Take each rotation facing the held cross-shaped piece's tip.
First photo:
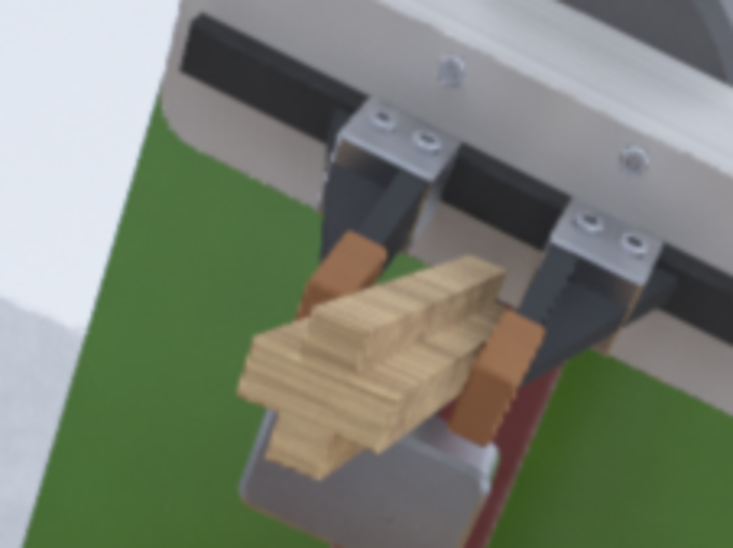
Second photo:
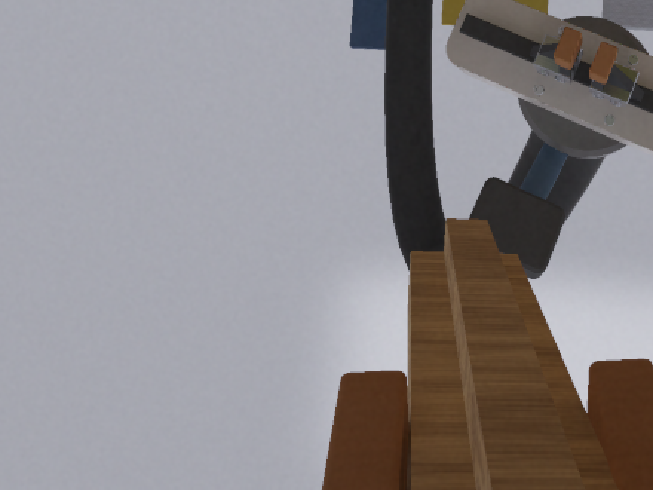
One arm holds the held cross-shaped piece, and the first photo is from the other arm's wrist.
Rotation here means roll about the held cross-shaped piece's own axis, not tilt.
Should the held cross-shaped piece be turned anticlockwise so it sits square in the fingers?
no
